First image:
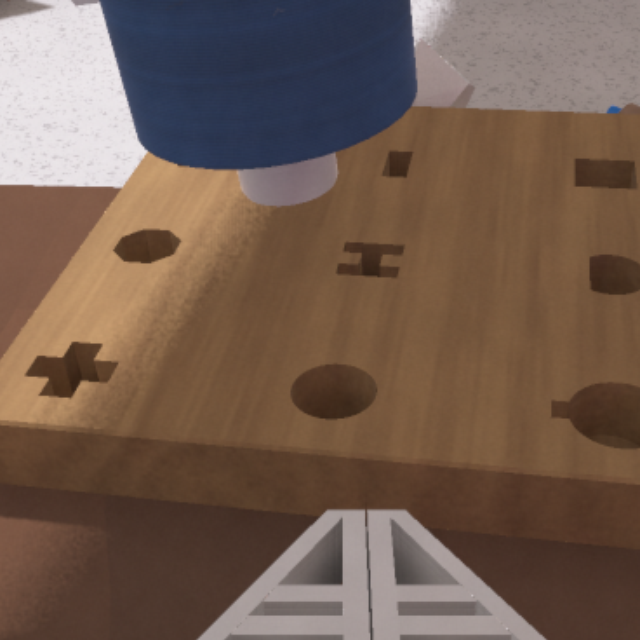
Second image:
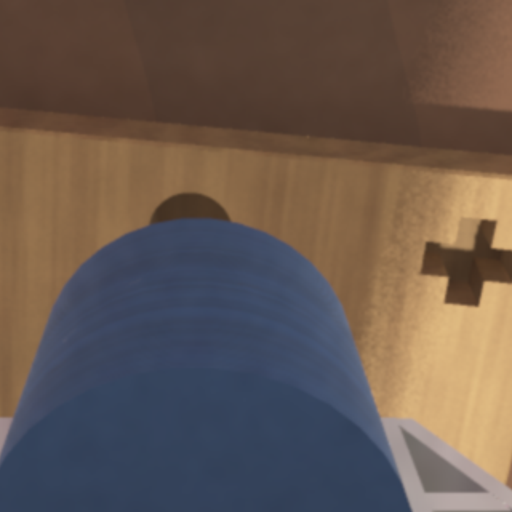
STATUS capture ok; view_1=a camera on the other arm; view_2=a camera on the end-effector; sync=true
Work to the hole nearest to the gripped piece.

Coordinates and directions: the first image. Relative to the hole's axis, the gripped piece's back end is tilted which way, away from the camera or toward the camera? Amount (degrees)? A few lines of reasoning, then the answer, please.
If it were straight, the gripped piece would be seen about 63° from end-on
It's seen about 64° from end-on
Its back end leans 64 - 63 = 1° away from the camera, so its tip points toward the camera
So: 1 degree away

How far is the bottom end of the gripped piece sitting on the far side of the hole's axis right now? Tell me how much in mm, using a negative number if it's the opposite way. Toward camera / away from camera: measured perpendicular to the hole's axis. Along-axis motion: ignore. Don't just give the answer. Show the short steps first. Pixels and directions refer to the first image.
The first image: tip at [290, 183], hole at [333, 390]
The second image: tip at [197, 328], hole at [190, 233]
Let g be the gap along the axis, d the offset away from the first image's camera, and s the offset to the right in the first image
s ≈ -4.3 mm
In the first image it looks 28.0 mm out along the axis: 0.77 g + 0.63 d + 0.01 s = 28.0
In the second image it looks 10.9 mm out along the axis: 0.33 g + 0.85 d + 0.42 s = 10.9
Solving: g = 35.4 mm, d = 1.2 mm
So: 1.2

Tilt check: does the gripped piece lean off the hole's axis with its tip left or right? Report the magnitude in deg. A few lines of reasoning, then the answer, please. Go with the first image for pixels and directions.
Tip at [290, 183]
20 mm back along its center line: [263, 31]
If it were straight, that would be at [278, 31]
The difference has a component of 15.4 px left
At about 8.31 px/mm, that's 15.4 / 8.31 = 1.9 mm
Its back end leans asin(1.9 / 20) = 5° that way, so its tip points right
So: 5 degrees right
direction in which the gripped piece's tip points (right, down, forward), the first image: [0.13, 0.76, 0.64]
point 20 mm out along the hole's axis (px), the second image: [175, 279]
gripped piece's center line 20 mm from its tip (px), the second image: [196, 403]
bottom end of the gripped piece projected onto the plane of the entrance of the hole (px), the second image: [218, 238]
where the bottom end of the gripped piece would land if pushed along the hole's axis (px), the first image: [306, 387]
